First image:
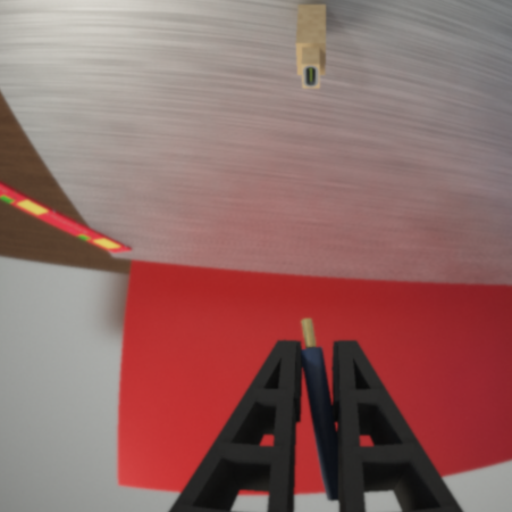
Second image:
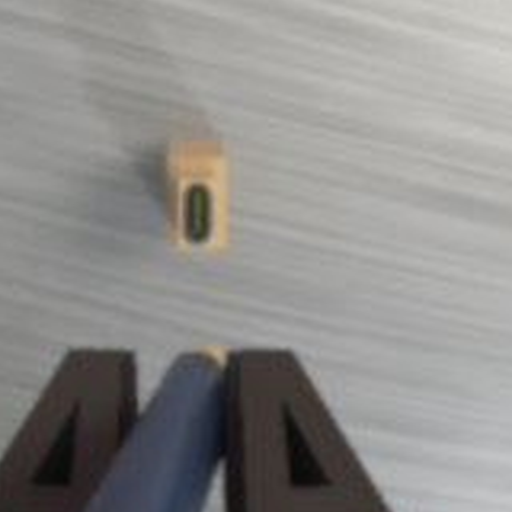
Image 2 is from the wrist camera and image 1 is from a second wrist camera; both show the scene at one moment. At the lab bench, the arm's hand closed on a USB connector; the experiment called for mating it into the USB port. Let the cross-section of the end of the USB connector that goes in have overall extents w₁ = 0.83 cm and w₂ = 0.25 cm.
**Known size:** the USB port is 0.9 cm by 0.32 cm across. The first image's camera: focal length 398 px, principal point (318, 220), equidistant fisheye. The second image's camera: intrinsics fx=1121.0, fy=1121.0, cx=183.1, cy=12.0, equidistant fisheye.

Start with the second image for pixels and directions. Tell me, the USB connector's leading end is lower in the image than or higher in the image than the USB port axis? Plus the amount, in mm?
0.2 mm lower
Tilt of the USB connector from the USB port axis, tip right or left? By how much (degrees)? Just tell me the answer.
10° right
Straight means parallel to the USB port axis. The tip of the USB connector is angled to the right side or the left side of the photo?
It is angled to the right side.
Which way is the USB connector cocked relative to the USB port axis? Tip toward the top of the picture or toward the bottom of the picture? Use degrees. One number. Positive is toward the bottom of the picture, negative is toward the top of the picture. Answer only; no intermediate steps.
1
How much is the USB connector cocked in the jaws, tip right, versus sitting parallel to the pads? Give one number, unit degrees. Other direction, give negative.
10
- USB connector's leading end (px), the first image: (306, 320)
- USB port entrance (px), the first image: (310, 76)
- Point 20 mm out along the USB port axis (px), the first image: (309, 125)
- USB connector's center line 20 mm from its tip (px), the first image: (320, 401)
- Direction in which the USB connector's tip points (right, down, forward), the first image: [-0.16, -0.92, 0.36]
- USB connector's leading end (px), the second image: (208, 382)
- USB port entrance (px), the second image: (197, 213)
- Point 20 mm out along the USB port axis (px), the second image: (199, 242)
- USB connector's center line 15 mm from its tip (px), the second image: (181, 442)
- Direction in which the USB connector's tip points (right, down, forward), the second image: [0.17, -0.02, 0.99]
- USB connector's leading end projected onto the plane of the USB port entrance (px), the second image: (197, 215)
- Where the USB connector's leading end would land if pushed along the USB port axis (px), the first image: (310, 76)
